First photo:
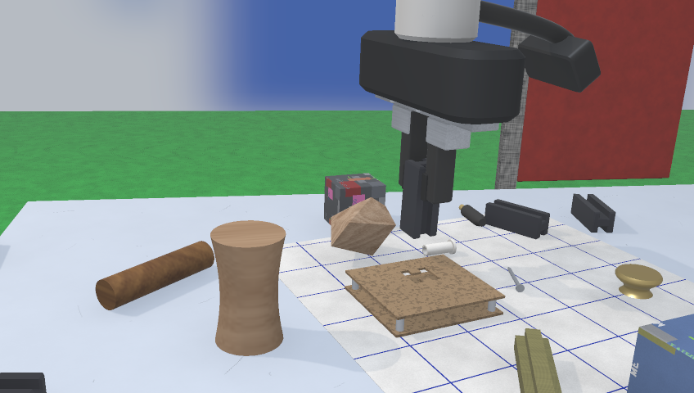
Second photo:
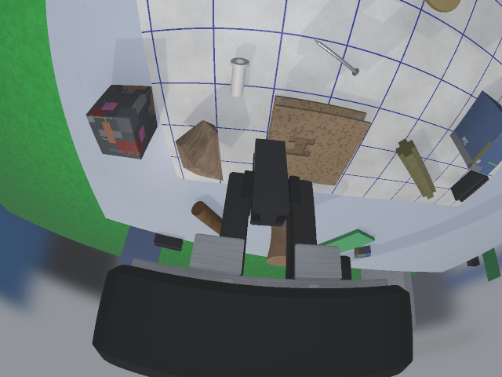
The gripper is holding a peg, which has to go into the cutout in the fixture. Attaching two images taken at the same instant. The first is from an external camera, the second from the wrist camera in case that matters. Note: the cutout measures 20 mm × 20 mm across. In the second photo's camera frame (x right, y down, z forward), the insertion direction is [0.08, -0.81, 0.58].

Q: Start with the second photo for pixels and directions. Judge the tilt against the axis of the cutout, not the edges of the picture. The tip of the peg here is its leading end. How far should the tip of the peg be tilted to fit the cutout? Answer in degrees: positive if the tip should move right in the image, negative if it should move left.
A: +2°
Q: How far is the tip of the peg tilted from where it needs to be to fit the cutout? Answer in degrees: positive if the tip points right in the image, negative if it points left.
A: -2°
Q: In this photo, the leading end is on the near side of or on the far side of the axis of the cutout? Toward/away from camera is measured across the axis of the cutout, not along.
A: near side
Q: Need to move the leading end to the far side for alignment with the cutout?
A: yes
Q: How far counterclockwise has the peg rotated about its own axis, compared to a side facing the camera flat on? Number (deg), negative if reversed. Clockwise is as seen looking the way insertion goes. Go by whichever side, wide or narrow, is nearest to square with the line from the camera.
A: -9
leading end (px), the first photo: (417,233)
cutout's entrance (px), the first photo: (420,275)
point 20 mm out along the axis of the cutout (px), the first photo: (422,247)
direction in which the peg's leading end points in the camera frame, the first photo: [-0.05, 0.94, 0.34]
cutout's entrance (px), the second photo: (299,146)
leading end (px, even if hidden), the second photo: (268,148)
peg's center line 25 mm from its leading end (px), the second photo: (268,178)
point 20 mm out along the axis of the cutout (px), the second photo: (301,166)
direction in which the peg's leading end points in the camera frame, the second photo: [0.04, -0.82, 0.57]
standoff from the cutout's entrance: 19 mm
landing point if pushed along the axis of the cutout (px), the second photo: (268,130)
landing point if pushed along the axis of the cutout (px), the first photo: (416,257)
